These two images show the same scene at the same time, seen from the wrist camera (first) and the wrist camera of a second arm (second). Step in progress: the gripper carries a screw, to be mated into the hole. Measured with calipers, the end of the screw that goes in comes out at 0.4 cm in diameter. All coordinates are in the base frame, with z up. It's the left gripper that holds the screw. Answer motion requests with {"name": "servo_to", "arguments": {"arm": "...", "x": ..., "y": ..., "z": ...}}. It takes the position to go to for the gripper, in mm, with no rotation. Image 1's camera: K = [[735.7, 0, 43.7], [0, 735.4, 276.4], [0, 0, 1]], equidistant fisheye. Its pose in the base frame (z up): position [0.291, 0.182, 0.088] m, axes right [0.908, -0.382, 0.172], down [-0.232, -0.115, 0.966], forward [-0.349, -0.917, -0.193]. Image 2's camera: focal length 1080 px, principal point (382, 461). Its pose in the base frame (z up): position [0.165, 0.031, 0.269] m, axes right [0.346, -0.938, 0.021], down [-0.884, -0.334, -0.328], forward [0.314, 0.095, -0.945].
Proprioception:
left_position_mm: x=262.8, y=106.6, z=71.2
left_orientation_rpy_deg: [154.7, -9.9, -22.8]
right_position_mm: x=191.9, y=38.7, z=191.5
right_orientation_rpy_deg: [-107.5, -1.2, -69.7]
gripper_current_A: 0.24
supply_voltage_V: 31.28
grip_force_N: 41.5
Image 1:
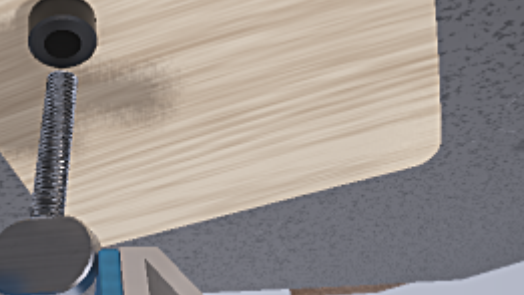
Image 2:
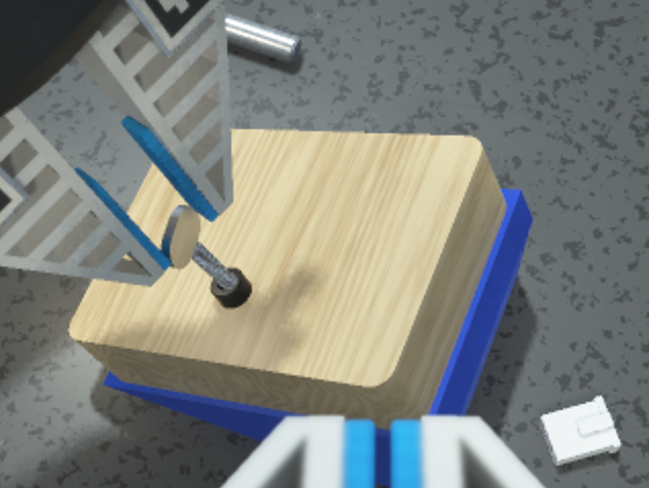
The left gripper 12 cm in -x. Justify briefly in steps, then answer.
Now at x=262.8, y=106.6, z=71.2
Move by x=-120.0, y=0.0, z=0.0
x: 262.8 - 120.0 = 142.8
y: 106.6 + 0.0 = 106.6
z: 71.2 + 0.0 = 71.2
Answer: {"name": "servo_to", "arguments": {"arm": "left", "x": 142.8, "y": 106.6, "z": 71.2}}
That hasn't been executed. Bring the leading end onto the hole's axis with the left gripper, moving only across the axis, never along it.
{"name": "servo_to", "arguments": {"arm": "left", "x": 264.3, "y": 109.5, "z": 69.9}}
